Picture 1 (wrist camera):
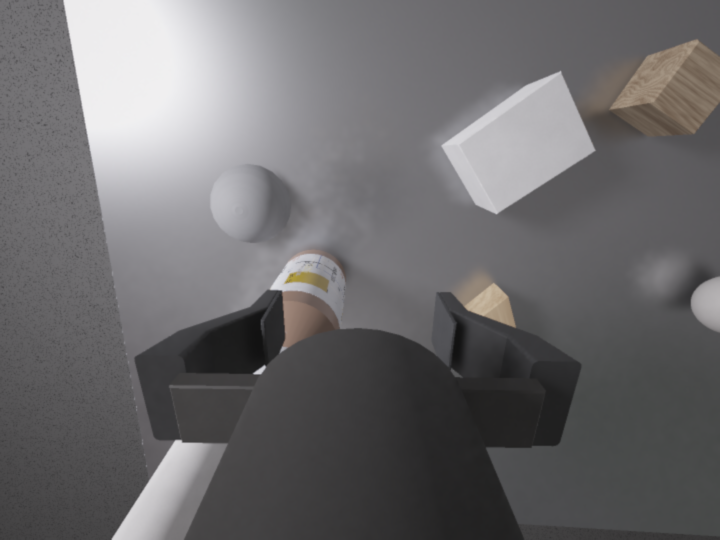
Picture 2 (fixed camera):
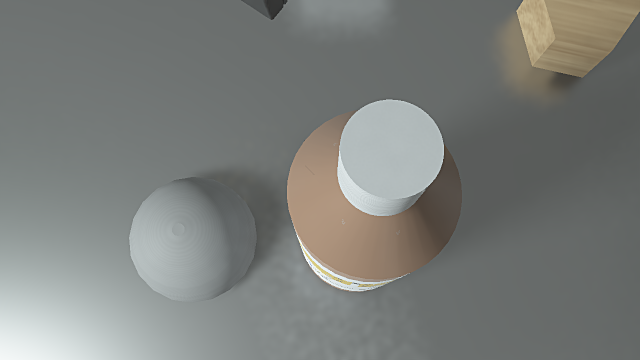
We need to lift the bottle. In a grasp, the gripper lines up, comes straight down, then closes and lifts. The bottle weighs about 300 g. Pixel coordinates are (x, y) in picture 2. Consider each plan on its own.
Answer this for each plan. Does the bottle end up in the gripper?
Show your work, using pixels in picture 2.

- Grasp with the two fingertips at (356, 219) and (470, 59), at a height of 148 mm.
Way in: clear.
The fingers overlap it by 22 mm from their tips.
Width at the pads: 29 mm
Once gripped, the pads press on it head-on.
Weight: about 300 g
Center of mass: (364, 214), 3 mm horizontally from the middle of where it's gripped
The pads can hold that.
Answer: Yes.

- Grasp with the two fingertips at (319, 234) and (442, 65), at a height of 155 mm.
Way in: clear.
The fingers overlap it by 15 mm from their tips.
Width at the pads: 27 mm
Once gripped, the pads press on it head-on.
Weight: about 300 g
Center of mass: (364, 214), 4 mm horizontally from the middle of where it's gripped
The pads can hold that.
Answer: Yes.

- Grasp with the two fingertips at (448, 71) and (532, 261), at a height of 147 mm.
Way in: clear.
Between the pads: nothing. They close 6 mm to the side of it.
Answer: No.
